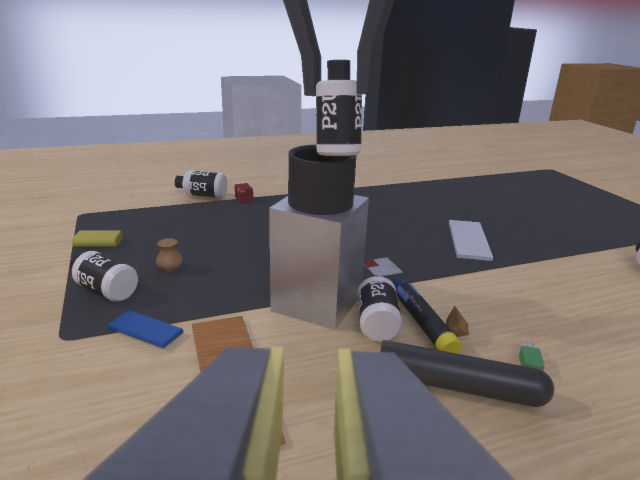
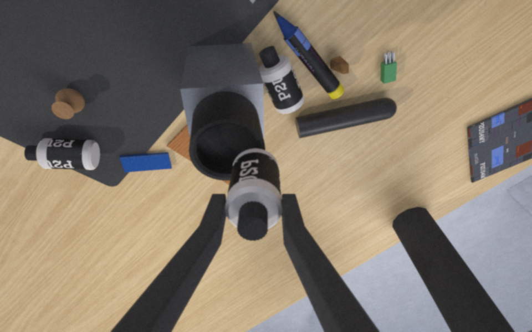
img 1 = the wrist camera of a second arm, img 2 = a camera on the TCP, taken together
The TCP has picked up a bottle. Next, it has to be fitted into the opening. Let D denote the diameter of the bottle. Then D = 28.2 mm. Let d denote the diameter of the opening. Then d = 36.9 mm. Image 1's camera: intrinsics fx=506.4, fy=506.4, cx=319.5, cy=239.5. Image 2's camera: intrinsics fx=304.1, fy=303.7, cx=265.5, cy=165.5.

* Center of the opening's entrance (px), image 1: (322, 153)
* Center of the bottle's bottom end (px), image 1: (339, 154)
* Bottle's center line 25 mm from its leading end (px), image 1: (338, 113)
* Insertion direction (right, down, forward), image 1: [-0.03, 0.90, 0.43]
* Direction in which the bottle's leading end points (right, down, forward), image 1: [0.01, 0.97, 0.23]
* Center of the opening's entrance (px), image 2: (227, 152)
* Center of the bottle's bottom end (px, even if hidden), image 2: (256, 167)
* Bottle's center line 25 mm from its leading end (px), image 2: (254, 190)
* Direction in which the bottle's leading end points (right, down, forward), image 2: [0.00, -0.49, 0.87]
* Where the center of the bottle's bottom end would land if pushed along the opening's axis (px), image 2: (255, 163)
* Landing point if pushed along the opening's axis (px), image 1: (338, 160)
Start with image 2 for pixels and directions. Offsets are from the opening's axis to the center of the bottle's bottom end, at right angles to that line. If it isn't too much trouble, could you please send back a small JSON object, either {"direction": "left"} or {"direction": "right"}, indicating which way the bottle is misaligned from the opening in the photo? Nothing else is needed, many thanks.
{"direction": "right"}
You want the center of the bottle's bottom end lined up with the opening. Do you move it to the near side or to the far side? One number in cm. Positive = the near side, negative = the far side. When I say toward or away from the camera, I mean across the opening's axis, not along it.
1.09
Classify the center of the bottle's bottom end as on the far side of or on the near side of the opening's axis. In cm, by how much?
1.09 cm to the far side
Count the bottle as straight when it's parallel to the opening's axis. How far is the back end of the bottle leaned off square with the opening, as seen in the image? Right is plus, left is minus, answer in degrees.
-7°
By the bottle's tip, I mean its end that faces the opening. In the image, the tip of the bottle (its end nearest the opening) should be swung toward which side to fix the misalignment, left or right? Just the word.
left
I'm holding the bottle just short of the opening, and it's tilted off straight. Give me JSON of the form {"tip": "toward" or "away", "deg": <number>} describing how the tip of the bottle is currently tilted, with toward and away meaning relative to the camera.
{"tip": "away", "deg": 10}
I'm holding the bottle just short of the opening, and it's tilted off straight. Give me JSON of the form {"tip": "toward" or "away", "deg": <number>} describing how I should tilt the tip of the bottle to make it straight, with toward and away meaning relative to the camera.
{"tip": "toward", "deg": 10}
